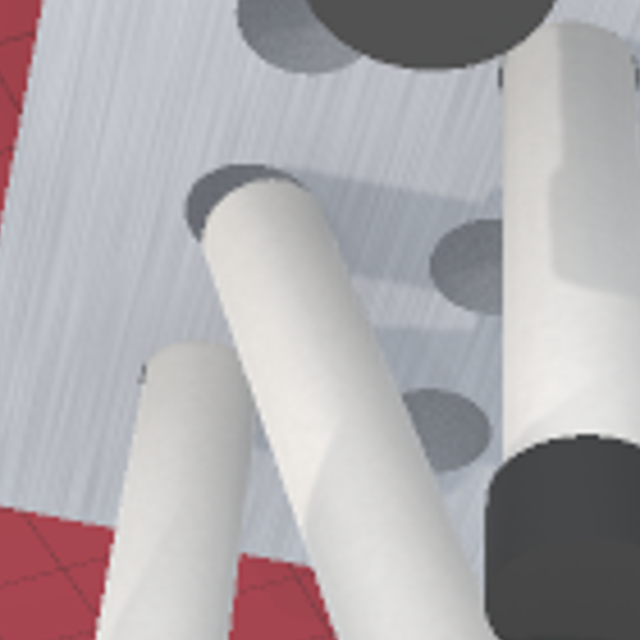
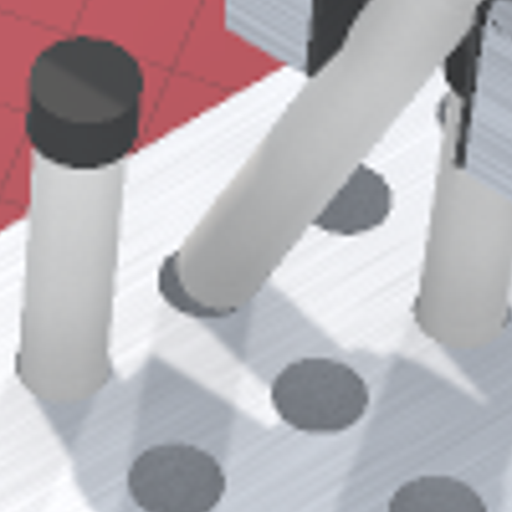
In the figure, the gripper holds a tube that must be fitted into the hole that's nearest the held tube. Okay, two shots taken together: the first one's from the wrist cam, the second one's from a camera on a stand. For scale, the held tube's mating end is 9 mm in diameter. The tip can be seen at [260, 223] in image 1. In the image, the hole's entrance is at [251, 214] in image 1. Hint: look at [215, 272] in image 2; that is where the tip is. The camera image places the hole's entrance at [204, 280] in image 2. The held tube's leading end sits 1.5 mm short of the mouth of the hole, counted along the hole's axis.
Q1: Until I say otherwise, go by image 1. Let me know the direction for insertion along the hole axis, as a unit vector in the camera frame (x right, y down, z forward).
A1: [0.03, -0.62, 0.79]

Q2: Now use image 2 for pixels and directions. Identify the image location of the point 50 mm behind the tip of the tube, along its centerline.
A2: [387, 54]

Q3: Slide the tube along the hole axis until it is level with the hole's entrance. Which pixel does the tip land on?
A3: [214, 281]

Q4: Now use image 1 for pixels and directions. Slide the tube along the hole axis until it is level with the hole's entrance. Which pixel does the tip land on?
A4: [262, 209]

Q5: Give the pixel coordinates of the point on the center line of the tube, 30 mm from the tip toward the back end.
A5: [382, 542]

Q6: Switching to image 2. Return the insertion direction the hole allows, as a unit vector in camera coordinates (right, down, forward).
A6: [0.06, 0.57, 0.82]

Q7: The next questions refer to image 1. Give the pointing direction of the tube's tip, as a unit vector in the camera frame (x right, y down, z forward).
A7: [-0.31, -0.60, 0.74]

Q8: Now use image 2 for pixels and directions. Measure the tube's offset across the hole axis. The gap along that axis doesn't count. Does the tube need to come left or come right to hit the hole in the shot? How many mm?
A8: Left, 1 mm

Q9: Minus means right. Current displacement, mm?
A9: -1 mm

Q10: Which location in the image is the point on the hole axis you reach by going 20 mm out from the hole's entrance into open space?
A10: [218, 155]

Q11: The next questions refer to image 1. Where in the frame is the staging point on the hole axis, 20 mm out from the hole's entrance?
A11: [221, 419]

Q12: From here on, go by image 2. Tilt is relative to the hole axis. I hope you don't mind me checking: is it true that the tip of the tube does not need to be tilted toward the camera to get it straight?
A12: No

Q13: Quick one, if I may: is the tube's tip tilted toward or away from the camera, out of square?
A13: Away
